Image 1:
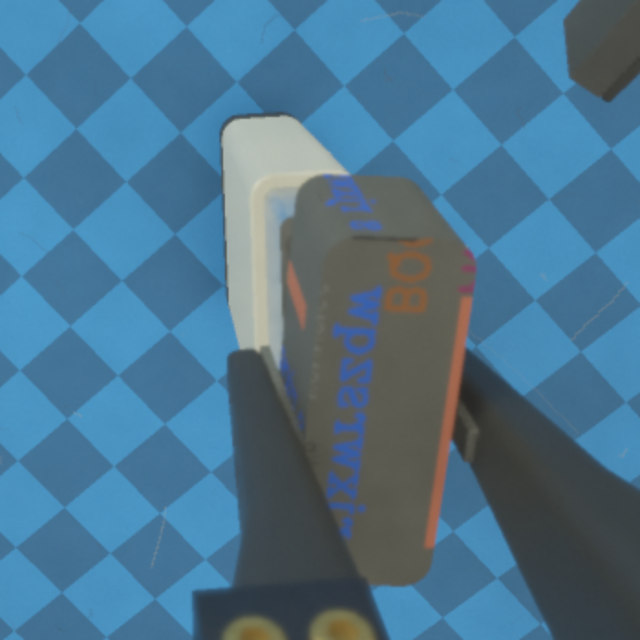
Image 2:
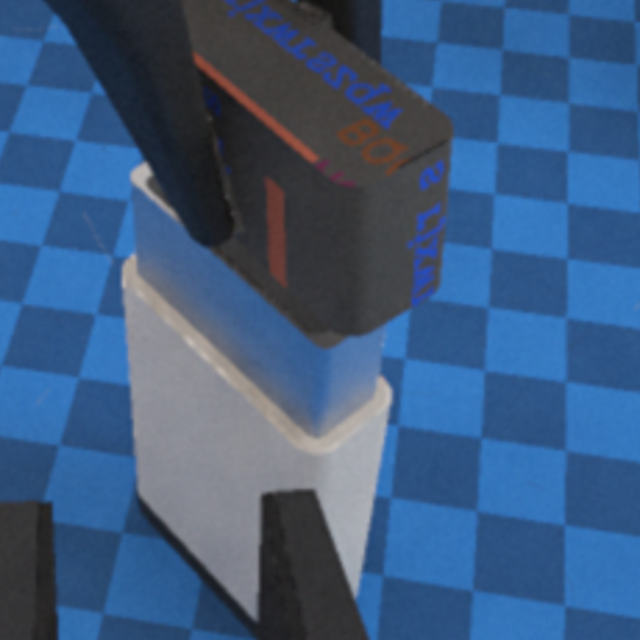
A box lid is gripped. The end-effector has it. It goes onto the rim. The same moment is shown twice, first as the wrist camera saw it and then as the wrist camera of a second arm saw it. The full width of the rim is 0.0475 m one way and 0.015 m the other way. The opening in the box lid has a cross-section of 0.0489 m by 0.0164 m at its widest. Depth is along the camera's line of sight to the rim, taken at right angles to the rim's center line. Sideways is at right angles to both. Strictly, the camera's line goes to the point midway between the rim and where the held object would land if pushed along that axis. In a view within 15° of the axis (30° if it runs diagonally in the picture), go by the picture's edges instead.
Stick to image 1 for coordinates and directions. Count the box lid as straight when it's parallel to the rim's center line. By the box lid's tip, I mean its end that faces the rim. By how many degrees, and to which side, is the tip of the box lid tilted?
3° to the right
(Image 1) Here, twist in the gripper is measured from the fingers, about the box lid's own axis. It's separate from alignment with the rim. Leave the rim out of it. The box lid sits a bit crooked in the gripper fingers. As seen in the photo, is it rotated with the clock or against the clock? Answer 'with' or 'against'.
with
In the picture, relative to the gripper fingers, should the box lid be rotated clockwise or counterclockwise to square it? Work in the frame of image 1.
It should be rotated counterclockwise.
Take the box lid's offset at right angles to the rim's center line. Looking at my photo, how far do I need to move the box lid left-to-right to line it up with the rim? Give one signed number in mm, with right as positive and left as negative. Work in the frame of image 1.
-3.6 mm
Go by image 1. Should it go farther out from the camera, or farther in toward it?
Farther out from the camera, 6.5 mm.
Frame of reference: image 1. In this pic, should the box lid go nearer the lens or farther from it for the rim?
Farther
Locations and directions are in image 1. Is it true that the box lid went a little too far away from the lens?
No
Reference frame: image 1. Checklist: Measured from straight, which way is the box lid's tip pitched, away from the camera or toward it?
The tip is pitched 5° toward the camera.
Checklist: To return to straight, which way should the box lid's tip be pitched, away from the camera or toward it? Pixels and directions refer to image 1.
The tip should be pitched 5° away from the camera.
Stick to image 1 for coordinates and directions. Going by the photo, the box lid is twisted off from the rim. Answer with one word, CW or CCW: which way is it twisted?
CW
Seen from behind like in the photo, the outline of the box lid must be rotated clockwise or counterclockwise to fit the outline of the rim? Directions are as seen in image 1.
counterclockwise
